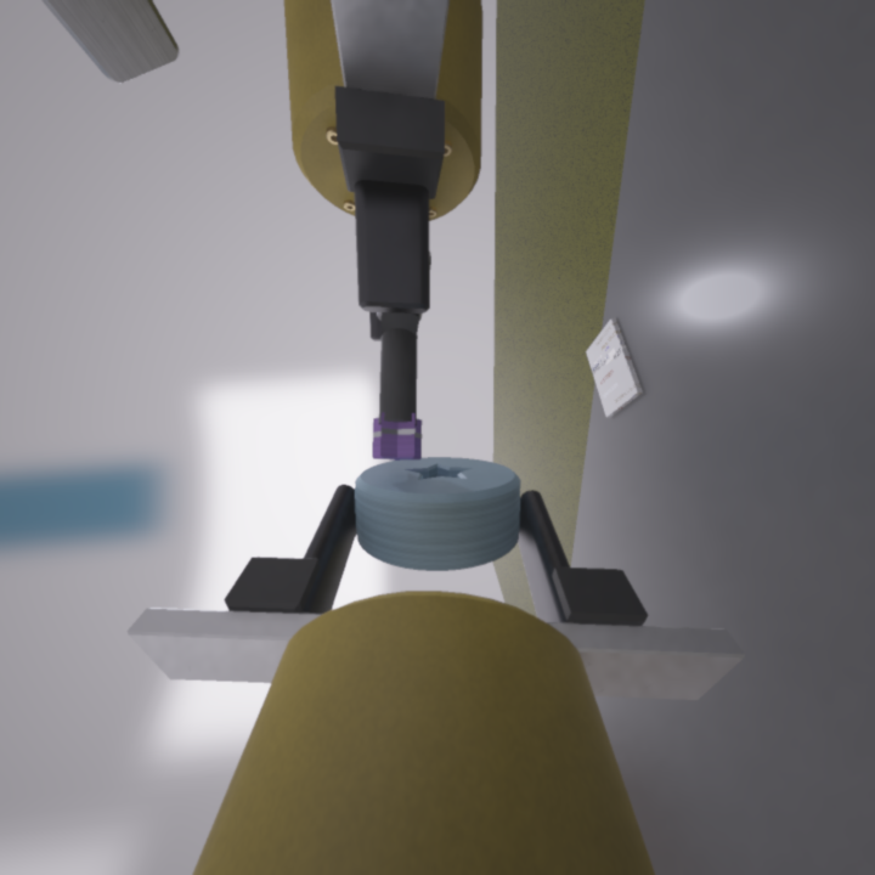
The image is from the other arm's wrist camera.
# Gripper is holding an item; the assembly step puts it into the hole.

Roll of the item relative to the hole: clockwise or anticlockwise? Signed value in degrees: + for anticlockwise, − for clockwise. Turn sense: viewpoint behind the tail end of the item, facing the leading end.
4

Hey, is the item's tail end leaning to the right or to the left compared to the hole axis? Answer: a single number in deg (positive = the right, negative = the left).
1

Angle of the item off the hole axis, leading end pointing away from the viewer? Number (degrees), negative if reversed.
-15

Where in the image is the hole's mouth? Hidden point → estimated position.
(439,471)

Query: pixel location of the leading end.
(397,458)

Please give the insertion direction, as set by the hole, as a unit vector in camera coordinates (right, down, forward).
[0.01, 0.99, 0.12]

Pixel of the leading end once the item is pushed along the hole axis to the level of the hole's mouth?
(397,472)

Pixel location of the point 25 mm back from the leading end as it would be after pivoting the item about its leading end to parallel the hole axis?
(395,390)
